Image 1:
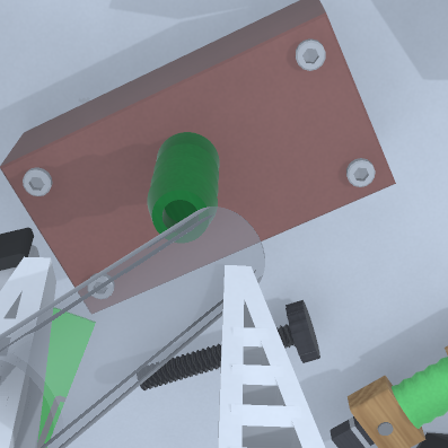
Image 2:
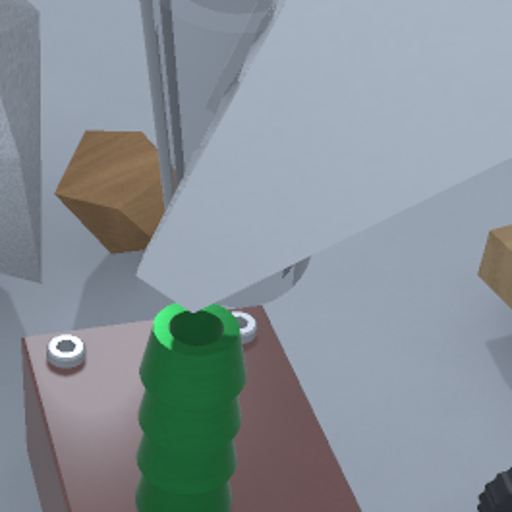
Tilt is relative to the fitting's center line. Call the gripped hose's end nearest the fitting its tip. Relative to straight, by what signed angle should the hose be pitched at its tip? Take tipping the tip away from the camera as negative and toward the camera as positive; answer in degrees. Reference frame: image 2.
+29°
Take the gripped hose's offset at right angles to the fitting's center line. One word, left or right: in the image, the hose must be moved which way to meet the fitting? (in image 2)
left
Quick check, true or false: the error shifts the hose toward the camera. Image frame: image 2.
False
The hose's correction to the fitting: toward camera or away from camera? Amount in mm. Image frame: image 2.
Toward camera, 6.8 mm.
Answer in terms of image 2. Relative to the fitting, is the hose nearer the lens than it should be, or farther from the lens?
Farther
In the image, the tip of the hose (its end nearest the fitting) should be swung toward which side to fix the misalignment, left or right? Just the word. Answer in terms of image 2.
left
